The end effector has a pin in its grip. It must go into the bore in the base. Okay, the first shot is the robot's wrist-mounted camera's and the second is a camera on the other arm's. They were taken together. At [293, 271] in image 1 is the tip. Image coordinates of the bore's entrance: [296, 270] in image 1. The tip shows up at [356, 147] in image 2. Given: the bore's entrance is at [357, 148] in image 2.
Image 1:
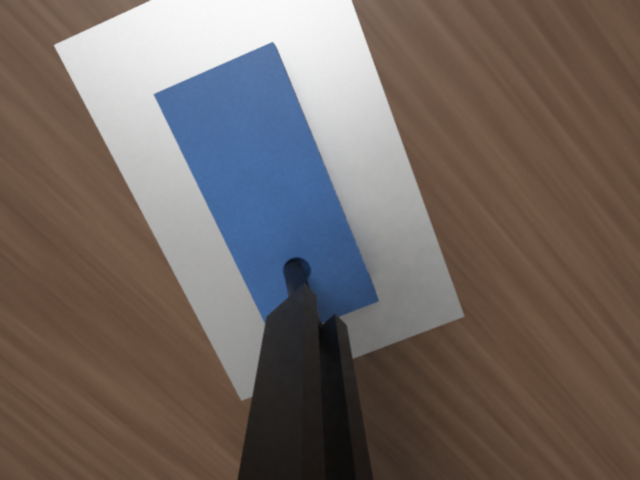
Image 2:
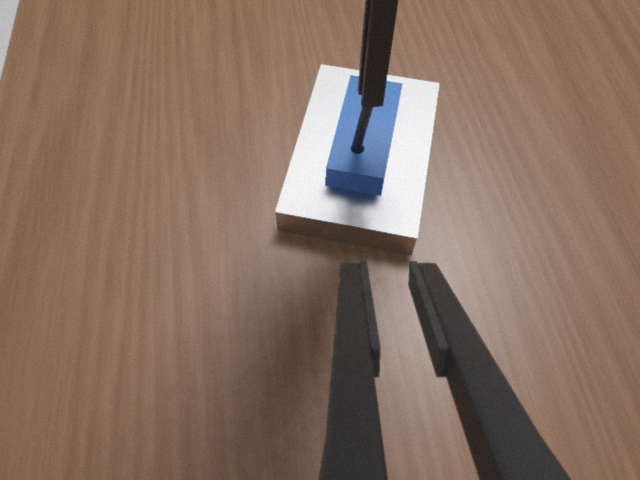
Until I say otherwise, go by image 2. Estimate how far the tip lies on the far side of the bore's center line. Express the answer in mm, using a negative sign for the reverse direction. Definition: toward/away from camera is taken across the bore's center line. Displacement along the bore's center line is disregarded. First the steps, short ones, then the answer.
Image 2: tip at [356, 147], bore at [357, 148]
Image 1: tip at [293, 271], bore at [296, 270]
Let g be the gap along the axis, d the offset away from image 2's camera, and s the offset to the right in image 2
s ≈ -0.8 mm
In image 2 it looks 0.6 mm out along the axis: 0.65 g + 0.76 d = 0.6
In image 1 it looks 0.2 mm out along the axis: 0.34 g - 0.8 d - 0.5 s = 0.2
Solving: g = 0.4 mm, d = 0.4 mm
Answer: +0.4
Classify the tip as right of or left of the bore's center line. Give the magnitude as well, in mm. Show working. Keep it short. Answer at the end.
Tip at [356, 147], bore at [357, 148]
Gap along the axis ≈ 0.4 mm
Pushed straight in, it lands at [356, 147]
Its miss has a component of 1.4 px left
Scale that way ≈ 1.78 px/mm
Offset = 1.4 / 1.78 = 0.8 mm
Answer: left, 0.8 mm
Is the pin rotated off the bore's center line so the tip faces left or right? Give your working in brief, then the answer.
Tip at [356, 147]
20 mm back along its center line: [363, 122]
If it were straight, that would be at [358, 122]
The difference has a component of 4.5 px right
At about 1.88 px/mm, that's 4.5 / 1.88 = 2.4 mm
Its rear end leans asin(2.4 / 20) = 7° that way, so its tip points left
Answer: left
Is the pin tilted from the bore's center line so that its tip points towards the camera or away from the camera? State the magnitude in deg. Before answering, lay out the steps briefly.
If it were straight, the pin would be seen about 41° from end-on
It's seen about 42° from end-on
Its rear end leans 42 - 41 = 1° away from the camera, so its tip points towards the camera
Answer: towards, 1 degree
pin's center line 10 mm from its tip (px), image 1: [296, 281]
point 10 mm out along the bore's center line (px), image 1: [296, 283]
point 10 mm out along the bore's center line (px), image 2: [358, 136]
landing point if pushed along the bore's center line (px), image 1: [293, 270]
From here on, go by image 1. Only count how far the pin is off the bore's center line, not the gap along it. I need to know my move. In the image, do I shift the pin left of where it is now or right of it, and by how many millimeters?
Right of it, 0.9 mm
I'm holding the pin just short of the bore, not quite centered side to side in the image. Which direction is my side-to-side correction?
Rightward.
